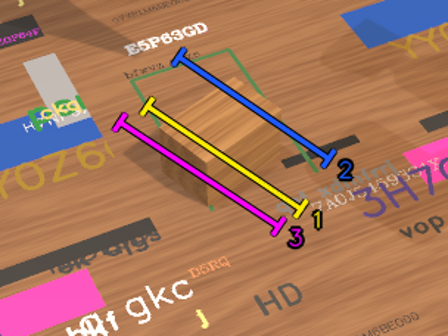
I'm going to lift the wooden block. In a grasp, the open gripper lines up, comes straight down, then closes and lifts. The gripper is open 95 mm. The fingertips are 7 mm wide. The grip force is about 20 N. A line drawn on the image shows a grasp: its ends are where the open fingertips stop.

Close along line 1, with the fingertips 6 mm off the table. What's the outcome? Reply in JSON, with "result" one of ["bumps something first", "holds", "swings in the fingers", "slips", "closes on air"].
{"result": "holds"}
